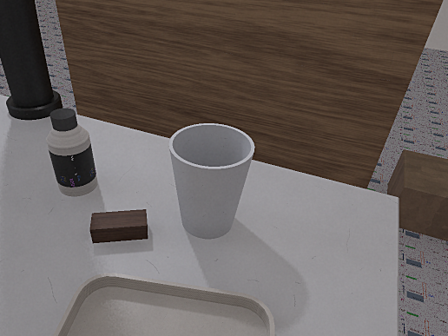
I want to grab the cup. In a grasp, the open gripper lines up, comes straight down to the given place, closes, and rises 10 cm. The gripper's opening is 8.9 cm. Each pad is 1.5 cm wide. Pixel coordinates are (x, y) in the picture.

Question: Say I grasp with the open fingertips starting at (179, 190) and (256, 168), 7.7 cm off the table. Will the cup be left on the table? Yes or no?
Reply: No
